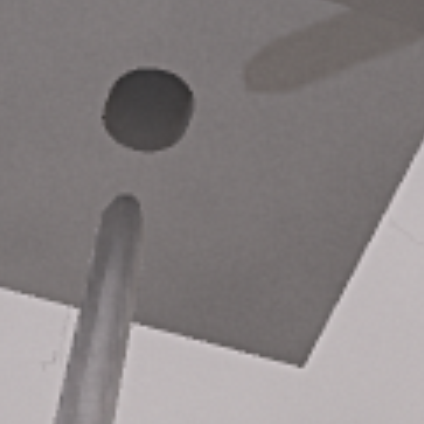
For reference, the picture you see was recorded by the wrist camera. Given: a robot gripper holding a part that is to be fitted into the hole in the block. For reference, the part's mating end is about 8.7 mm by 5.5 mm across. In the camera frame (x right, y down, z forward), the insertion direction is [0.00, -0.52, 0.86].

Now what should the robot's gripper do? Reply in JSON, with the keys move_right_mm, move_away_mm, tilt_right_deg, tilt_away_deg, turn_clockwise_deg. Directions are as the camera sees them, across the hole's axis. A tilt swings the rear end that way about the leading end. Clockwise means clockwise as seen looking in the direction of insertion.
{"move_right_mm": 0.2, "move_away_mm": -2.1, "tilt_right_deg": 0, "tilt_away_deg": 0, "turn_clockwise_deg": 21}

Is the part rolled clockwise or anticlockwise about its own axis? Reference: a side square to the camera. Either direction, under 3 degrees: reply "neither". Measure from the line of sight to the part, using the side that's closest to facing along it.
anticlockwise
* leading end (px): (127, 209)
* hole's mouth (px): (148, 110)
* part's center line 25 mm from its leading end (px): (96, 364)
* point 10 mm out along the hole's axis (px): (138, 159)
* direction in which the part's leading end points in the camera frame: [0.00, -0.52, 0.85]
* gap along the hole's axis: 17.2 mm
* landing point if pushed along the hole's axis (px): (144, 122)
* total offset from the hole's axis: 2.1 mm
